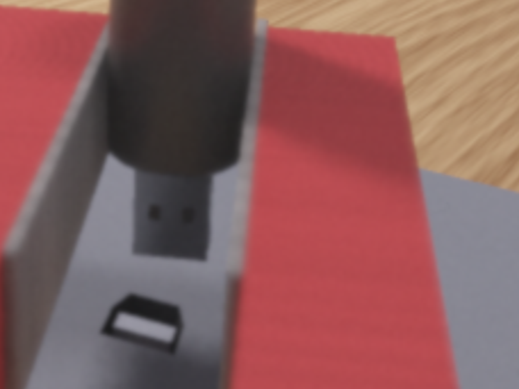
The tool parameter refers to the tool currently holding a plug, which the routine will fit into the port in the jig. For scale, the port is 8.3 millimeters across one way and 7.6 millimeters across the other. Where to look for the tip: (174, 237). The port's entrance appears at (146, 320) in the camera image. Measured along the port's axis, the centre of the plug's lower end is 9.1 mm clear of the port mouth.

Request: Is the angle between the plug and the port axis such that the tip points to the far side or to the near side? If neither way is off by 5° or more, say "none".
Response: none

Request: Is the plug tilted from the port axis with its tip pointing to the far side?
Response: Yes

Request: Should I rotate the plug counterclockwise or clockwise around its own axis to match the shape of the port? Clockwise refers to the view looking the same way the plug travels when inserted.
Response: Clockwise

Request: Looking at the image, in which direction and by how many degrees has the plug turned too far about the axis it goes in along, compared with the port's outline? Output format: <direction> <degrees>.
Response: counterclockwise 6

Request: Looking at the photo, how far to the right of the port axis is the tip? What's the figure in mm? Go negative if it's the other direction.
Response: +1.5

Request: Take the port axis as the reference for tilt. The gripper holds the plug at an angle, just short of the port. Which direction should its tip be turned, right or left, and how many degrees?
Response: Left, 7 degrees

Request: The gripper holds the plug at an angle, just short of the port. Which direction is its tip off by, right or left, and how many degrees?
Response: Right, 7 degrees

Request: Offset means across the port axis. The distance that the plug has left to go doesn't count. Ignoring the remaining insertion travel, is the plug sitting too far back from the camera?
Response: Yes.

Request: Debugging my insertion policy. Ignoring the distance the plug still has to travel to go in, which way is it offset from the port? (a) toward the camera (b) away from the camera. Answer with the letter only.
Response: b
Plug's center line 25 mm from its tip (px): (182, 30)
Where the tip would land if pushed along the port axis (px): (161, 309)
